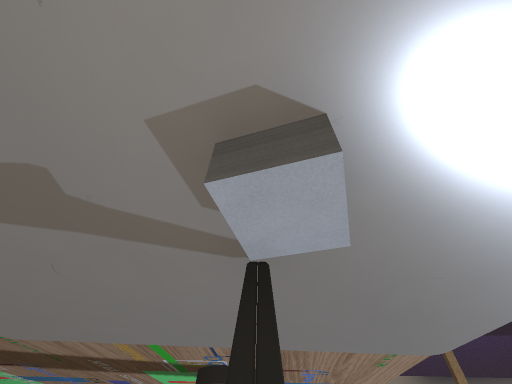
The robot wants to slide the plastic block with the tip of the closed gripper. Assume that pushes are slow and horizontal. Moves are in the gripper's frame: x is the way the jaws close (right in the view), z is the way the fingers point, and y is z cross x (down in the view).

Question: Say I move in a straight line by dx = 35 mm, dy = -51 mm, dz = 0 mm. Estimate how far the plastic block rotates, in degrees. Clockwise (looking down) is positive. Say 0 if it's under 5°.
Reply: -32

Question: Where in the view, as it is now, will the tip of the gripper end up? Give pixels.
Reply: (360, 193)

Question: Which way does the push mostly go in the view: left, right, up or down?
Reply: right

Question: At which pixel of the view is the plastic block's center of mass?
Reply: (283, 195)

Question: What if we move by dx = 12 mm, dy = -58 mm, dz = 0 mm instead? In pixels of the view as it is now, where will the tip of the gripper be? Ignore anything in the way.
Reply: (295, 176)
